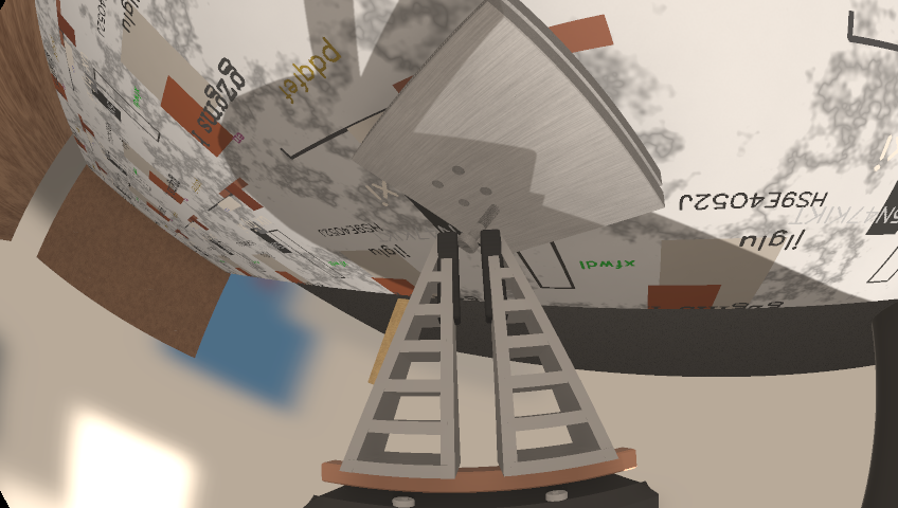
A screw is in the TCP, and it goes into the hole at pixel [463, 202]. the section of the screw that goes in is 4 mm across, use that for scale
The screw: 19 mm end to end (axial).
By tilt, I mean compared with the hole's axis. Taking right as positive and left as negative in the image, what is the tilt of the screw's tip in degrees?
19.6°
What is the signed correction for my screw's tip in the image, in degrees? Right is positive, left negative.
-19.6°
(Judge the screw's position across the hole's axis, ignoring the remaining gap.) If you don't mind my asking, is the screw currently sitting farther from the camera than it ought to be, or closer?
closer
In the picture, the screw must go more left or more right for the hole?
More left
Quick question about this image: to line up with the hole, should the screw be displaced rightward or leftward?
It should be displaced leftward.
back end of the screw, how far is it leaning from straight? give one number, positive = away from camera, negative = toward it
+5.1°
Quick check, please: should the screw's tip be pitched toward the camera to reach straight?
No
